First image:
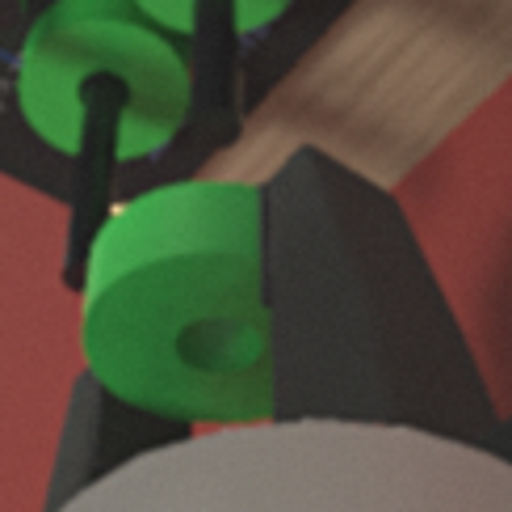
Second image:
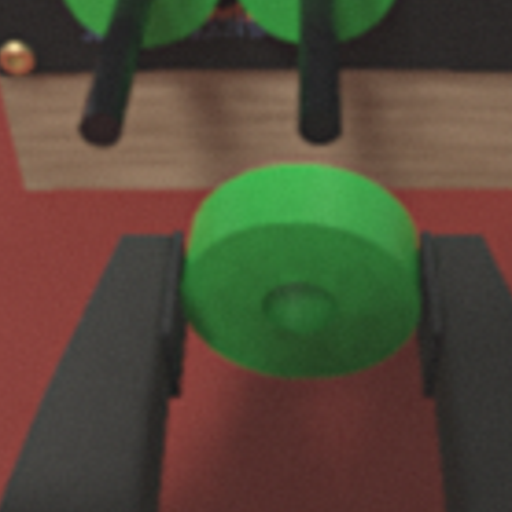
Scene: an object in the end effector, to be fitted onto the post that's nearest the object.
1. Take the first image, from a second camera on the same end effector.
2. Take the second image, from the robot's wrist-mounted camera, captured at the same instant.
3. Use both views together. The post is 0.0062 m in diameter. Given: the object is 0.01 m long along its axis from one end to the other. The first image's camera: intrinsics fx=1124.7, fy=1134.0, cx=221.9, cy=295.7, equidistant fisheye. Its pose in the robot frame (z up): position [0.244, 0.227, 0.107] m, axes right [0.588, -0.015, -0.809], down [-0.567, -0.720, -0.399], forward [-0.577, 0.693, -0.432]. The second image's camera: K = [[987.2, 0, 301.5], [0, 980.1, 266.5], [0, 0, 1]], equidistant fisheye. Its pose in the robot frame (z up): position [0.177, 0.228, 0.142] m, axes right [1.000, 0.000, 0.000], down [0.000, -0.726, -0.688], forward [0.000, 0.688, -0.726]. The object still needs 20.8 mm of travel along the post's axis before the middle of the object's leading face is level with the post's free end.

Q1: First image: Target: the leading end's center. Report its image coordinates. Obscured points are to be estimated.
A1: (219, 274)
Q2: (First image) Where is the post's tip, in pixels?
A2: (216, 130)
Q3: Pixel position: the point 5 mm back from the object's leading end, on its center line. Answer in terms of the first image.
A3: (218, 311)
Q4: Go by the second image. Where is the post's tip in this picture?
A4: (320, 128)
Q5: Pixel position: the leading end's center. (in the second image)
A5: (304, 248)
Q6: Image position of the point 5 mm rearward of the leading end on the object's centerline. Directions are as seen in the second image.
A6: (302, 278)
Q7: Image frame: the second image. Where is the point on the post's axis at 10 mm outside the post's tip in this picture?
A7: (321, 177)
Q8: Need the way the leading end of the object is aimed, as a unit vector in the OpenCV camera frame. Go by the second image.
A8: [0.06, -0.73, 0.68]
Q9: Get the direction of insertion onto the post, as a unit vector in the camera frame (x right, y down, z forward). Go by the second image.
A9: [0.00, -0.73, 0.69]
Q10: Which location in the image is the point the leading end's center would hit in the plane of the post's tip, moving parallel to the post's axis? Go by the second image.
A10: (304, 138)
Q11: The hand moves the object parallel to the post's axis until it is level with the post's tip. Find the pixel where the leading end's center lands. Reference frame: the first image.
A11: (217, 148)
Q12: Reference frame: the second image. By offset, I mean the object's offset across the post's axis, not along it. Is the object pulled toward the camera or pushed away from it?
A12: pushed
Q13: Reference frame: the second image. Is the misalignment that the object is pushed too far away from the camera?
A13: Yes
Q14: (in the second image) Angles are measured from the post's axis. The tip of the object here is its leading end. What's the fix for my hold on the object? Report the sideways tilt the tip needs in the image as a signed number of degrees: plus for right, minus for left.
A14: -3°
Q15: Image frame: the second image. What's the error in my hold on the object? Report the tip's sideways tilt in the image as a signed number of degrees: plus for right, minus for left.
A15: 3°
